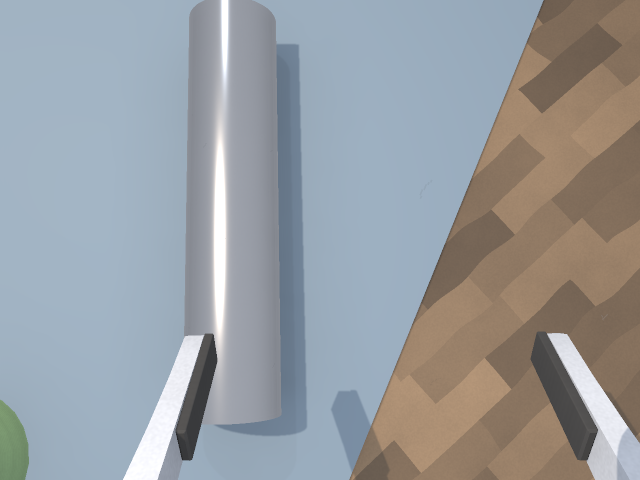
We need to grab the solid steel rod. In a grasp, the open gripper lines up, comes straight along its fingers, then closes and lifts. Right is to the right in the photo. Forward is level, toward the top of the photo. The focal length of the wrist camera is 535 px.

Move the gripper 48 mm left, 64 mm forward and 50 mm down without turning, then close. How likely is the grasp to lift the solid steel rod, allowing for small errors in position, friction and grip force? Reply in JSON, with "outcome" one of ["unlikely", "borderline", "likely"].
{"outcome": "unlikely"}

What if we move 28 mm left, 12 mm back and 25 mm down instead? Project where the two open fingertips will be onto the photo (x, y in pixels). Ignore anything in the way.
(138, 386) and (407, 385)

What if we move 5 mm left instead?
(196, 346) and (512, 344)

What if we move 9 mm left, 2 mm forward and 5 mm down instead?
(186, 337) and (490, 335)

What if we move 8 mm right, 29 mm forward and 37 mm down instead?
(268, 253) and (510, 251)

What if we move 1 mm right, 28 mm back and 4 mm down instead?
(220, 462) and (539, 462)

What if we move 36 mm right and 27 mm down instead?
(357, 343) and (624, 342)
